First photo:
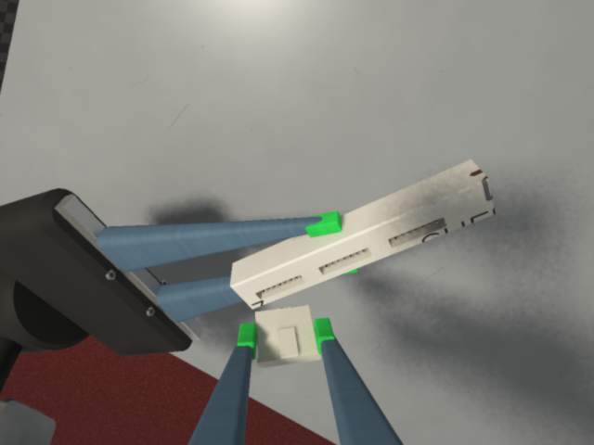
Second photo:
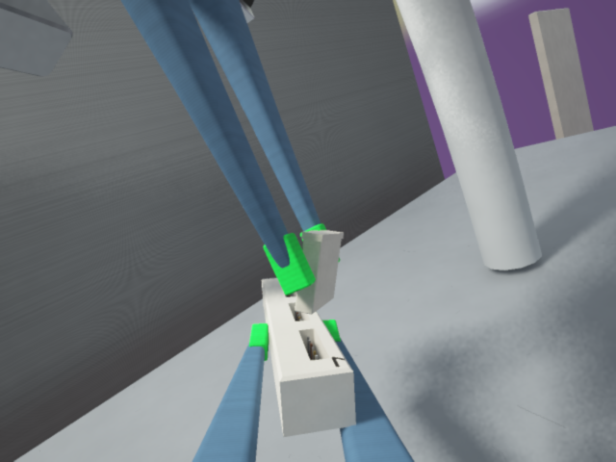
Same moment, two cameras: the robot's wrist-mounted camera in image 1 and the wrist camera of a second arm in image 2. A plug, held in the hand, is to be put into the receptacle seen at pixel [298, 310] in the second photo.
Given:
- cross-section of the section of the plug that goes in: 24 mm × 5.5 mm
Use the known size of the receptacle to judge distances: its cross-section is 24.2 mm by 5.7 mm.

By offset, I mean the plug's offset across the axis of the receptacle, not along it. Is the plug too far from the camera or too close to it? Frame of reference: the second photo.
Too close to the camera, by 33 mm.
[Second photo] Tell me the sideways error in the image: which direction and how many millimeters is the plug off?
Right, 6 mm
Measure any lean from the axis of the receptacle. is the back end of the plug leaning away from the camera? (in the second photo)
yes
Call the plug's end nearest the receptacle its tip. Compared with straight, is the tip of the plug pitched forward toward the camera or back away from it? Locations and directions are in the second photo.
The tip is pitched forward toward the camera.
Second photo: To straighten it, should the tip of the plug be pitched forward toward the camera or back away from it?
The tip should be pitched back away from the camera.
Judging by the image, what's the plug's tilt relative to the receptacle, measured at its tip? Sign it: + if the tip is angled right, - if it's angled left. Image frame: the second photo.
-10°
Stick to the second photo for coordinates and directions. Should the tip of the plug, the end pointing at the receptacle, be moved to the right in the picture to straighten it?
Yes
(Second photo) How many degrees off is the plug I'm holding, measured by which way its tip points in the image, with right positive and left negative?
-10°
